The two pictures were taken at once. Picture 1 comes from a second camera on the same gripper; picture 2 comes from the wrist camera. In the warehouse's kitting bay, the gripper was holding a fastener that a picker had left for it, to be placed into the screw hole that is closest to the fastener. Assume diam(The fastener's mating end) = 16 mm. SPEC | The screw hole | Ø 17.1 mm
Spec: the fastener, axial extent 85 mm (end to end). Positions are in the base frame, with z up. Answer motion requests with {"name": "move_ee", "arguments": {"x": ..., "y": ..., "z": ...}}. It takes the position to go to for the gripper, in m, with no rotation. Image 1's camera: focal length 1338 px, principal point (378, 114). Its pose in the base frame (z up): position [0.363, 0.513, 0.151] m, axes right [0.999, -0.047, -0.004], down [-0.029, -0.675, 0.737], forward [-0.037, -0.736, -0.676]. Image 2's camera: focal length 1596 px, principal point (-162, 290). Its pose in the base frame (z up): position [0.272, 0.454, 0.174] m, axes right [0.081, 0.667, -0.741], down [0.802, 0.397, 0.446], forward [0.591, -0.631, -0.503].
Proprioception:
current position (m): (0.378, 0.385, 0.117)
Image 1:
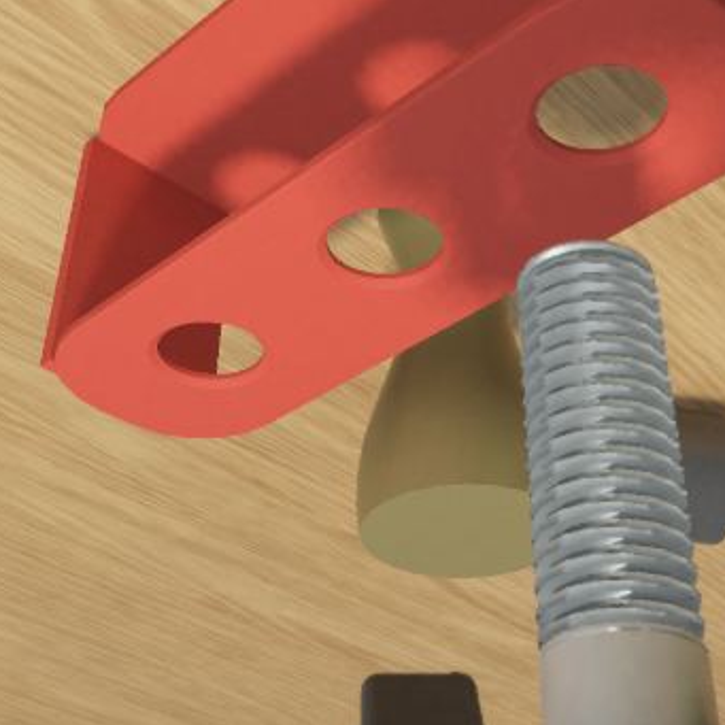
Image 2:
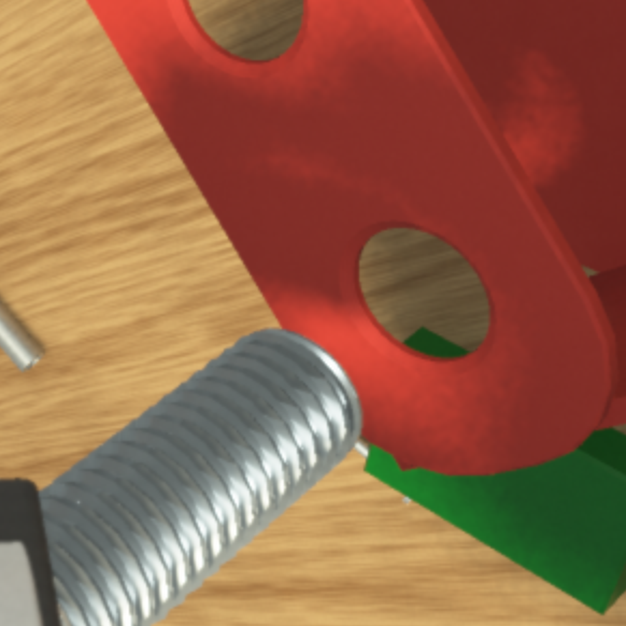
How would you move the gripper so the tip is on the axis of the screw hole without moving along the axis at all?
{"name": "move_ee", "arguments": {"x": 0.383, "y": 0.382, "z": 0.117}}

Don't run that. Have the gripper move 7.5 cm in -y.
{"name": "move_ee", "arguments": {"x": 0.378, "y": 0.310, "z": 0.117}}
